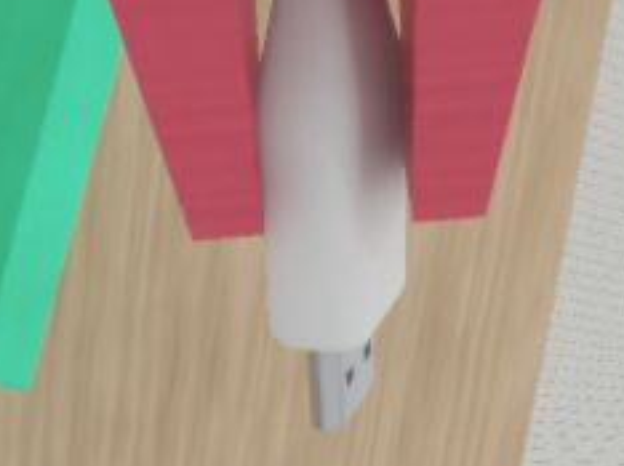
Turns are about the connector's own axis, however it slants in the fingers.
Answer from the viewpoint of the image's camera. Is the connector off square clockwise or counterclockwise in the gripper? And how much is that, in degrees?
21.1° clockwise
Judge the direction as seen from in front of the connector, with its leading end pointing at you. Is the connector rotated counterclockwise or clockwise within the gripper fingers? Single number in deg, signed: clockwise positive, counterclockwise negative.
-21.1
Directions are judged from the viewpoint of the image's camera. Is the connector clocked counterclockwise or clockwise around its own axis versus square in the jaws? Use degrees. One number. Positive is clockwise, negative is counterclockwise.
21.1
